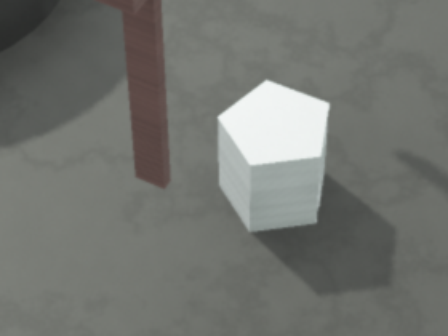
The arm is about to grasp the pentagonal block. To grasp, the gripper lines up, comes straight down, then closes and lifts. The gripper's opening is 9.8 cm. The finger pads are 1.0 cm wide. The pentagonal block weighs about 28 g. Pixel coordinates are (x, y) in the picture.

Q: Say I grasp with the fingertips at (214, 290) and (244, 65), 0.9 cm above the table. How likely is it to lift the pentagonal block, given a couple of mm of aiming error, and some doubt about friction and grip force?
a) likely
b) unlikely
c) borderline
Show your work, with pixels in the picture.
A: Way in: clear.
The fingers overlap it by 2.6 cm from their tips.
They meet a corner or a slope.
That's too steep for friction to hold.
Answer: b
